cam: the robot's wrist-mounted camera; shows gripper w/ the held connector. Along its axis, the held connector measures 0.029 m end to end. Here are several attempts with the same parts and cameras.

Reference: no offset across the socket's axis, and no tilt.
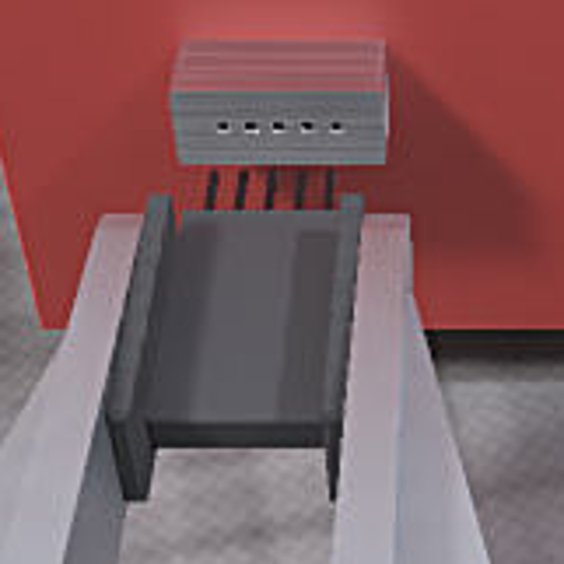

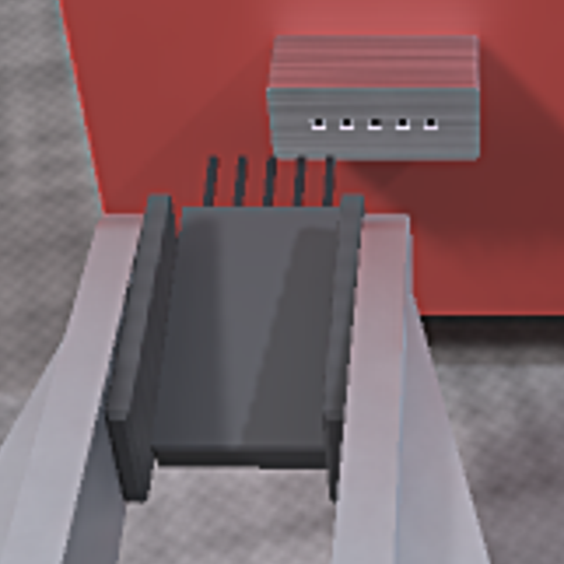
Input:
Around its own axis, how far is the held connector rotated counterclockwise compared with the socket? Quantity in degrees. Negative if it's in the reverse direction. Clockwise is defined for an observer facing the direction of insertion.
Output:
0
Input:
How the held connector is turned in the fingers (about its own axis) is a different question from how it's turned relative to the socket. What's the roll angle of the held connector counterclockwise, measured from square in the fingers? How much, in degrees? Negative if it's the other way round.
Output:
0
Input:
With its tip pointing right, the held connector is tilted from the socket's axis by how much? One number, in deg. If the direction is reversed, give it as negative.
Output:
-1
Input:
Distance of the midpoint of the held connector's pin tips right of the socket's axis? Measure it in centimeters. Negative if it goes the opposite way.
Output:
-0.87
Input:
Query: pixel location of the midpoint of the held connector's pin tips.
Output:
[272, 159]
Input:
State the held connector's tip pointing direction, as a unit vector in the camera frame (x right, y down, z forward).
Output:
[0.00, -0.79, 0.61]

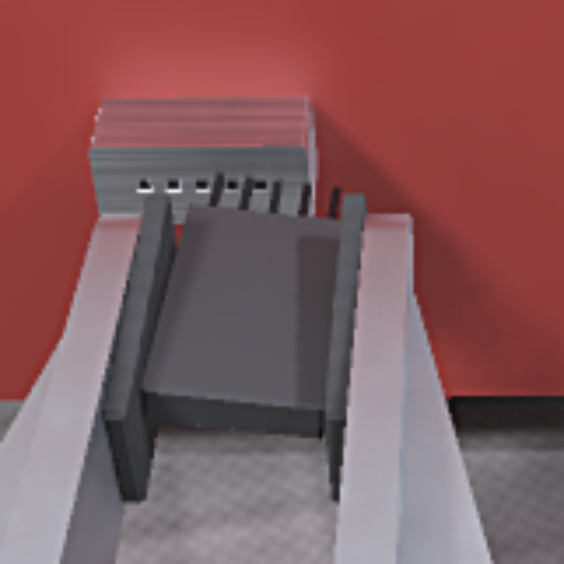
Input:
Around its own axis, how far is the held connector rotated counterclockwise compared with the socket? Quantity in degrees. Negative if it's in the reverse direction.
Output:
-7
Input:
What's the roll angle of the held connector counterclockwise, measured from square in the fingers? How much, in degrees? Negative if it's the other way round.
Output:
-7
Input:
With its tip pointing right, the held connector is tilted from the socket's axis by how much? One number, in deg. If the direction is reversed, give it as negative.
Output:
3
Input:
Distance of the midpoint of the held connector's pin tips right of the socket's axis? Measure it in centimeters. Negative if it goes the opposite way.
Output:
0.66
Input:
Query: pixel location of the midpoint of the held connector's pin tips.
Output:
[278, 183]
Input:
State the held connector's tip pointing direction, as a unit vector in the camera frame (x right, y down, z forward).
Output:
[0.02, -0.59, 0.81]

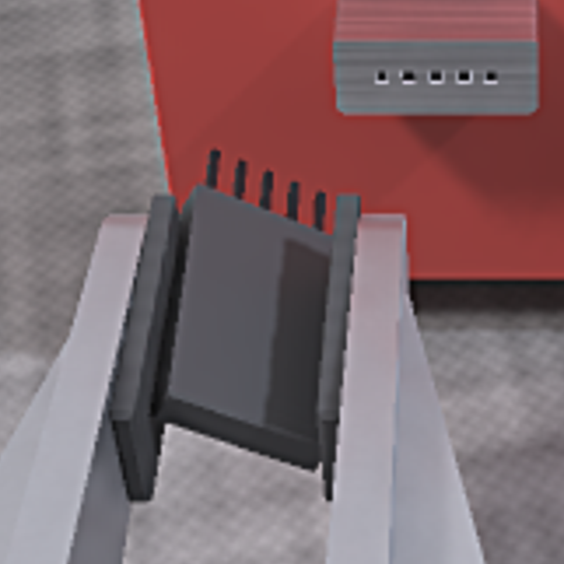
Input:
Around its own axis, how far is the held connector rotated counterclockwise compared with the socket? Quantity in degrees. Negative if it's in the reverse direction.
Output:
-30
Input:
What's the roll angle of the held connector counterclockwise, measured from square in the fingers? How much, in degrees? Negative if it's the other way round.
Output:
-30
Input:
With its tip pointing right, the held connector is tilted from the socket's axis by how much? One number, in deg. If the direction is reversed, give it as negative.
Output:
-1
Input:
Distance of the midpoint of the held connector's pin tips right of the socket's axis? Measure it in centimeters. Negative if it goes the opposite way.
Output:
-1.43
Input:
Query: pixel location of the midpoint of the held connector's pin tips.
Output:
[268, 173]
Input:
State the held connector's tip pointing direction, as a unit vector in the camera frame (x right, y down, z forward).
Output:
[-0.02, -0.67, 0.74]

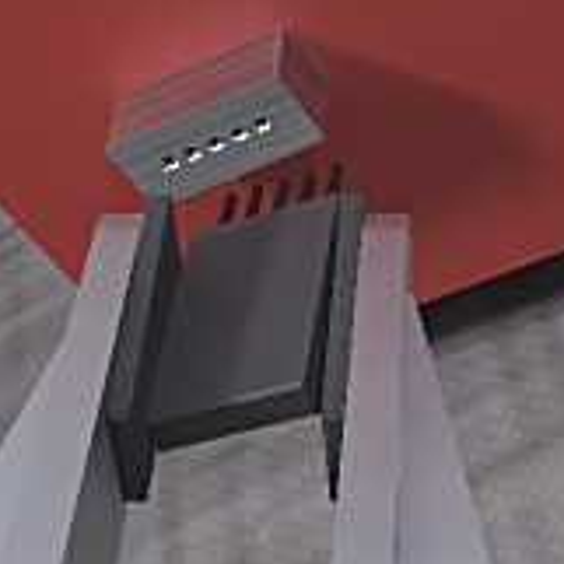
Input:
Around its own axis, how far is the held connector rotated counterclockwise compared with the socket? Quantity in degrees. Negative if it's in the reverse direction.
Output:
-7
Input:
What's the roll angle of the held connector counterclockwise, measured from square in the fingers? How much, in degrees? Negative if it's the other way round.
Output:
21
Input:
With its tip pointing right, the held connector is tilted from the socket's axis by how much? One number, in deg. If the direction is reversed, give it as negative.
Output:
4
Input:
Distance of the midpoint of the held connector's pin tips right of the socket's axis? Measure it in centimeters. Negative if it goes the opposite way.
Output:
0.67
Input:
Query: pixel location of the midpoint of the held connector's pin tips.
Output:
[284, 181]
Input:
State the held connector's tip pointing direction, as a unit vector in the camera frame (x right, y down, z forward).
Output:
[0.05, -0.61, 0.79]

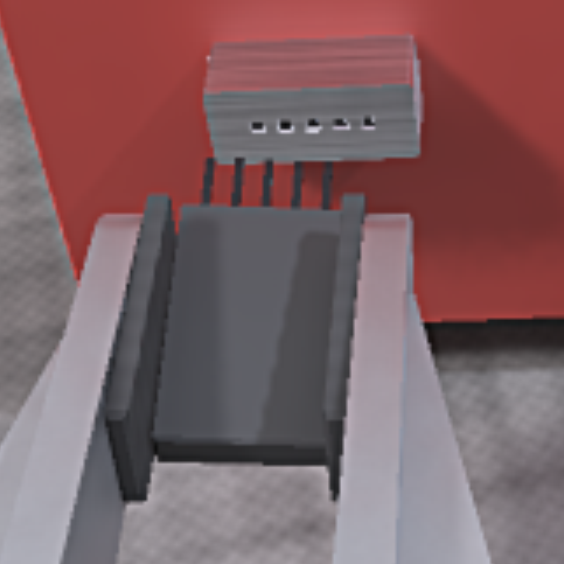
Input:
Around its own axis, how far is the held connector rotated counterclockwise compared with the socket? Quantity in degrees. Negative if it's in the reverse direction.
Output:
-7
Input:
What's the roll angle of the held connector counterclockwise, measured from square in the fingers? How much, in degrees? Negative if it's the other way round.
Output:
-4
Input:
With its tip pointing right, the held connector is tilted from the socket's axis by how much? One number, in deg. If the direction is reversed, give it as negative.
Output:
-2
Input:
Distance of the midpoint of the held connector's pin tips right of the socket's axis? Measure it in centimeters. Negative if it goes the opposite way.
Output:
-0.33
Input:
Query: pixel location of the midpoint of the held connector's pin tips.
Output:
[269, 162]
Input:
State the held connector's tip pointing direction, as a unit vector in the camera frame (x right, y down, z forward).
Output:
[-0.01, -0.77, 0.64]

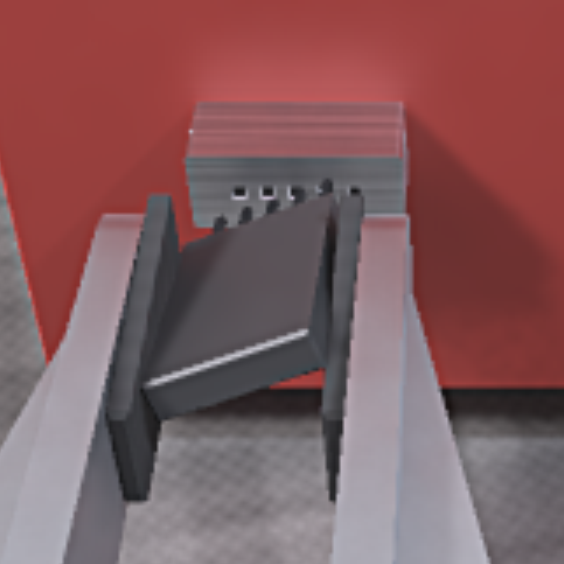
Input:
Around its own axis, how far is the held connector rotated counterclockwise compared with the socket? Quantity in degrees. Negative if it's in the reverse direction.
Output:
21
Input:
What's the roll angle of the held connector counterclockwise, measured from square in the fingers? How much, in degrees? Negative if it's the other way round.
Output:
21
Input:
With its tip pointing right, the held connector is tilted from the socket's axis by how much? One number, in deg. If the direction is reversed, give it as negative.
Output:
3
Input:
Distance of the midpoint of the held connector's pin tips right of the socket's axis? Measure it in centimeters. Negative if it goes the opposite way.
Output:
-0.18
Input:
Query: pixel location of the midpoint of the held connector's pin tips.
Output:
[274, 201]
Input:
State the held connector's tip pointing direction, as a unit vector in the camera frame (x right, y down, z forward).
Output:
[0.00, -0.43, 0.90]

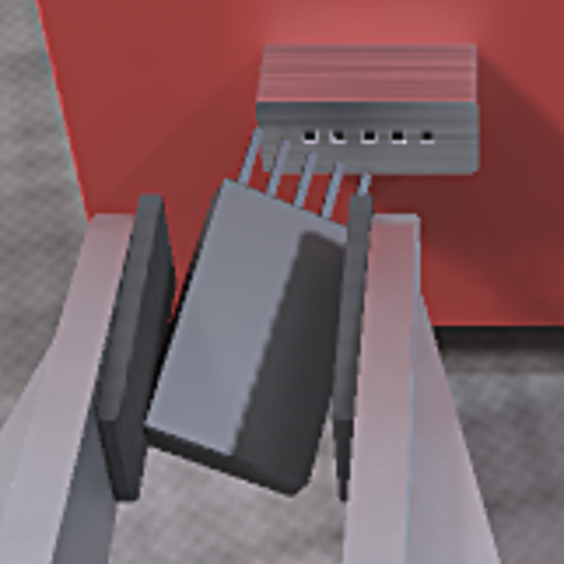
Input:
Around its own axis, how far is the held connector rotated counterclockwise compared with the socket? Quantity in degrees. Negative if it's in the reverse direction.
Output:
-27
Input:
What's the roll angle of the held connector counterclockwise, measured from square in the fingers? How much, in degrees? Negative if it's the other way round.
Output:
-25
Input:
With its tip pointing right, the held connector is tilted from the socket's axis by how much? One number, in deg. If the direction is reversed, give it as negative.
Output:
10
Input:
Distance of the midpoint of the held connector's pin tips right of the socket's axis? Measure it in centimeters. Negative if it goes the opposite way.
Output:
-0.47
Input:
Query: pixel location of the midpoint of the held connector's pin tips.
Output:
[312, 153]
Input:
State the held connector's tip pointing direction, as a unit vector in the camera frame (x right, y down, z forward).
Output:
[0.19, -0.83, 0.52]
